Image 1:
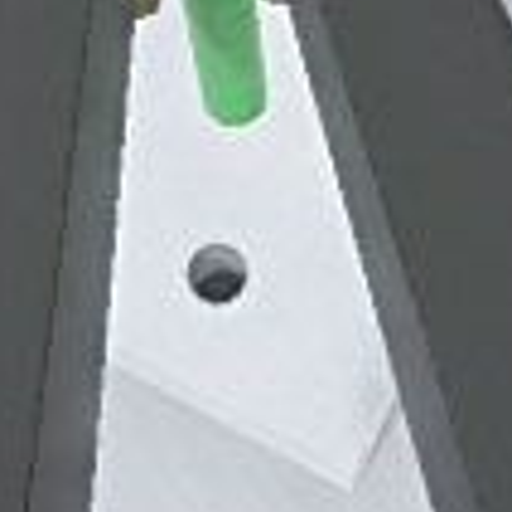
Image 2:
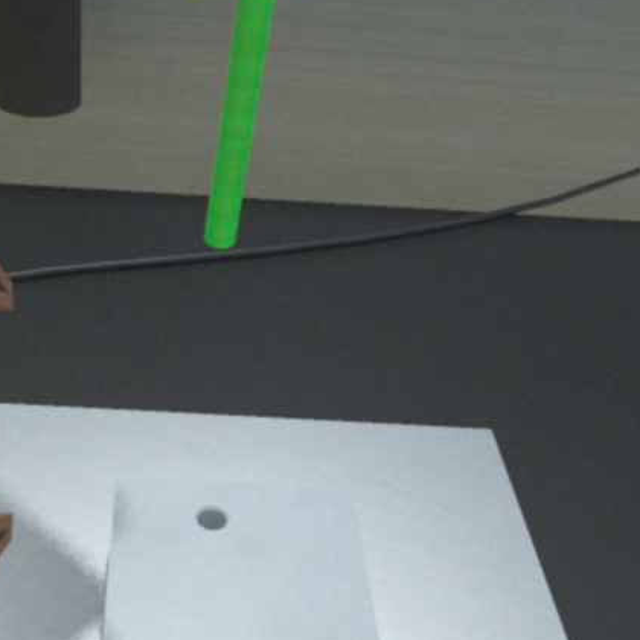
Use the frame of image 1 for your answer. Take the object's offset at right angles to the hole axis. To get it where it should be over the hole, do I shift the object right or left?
left
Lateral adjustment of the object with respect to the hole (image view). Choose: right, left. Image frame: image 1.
Left
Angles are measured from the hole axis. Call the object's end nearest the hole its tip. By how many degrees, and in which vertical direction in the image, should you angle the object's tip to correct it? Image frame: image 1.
4° up
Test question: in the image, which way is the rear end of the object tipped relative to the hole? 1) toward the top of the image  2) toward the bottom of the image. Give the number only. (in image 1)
1
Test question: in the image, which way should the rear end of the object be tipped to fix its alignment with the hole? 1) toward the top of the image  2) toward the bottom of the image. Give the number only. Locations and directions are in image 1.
2
